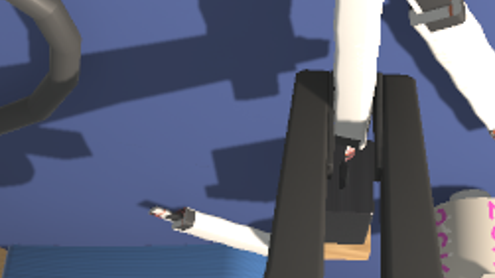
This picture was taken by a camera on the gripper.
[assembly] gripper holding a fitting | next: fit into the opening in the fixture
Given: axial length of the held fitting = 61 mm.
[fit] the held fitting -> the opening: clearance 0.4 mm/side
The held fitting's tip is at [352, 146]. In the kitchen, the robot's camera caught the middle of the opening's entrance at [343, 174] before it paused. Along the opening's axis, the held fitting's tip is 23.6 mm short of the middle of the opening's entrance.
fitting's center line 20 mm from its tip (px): [355, 94]
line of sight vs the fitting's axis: 26°
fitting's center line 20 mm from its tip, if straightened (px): [361, 94]
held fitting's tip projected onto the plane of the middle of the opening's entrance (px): [343, 193]
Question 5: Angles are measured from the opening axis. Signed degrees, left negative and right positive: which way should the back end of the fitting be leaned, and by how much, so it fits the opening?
+3°
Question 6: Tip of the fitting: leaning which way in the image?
Right
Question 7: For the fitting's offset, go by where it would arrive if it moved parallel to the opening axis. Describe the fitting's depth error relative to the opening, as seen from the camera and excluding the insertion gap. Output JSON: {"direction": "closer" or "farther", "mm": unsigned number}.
{"direction": "closer", "mm": 4}
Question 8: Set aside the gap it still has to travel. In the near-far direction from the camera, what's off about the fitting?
It's too near the camera.
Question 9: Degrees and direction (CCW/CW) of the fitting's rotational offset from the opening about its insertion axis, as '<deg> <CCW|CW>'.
12 CW
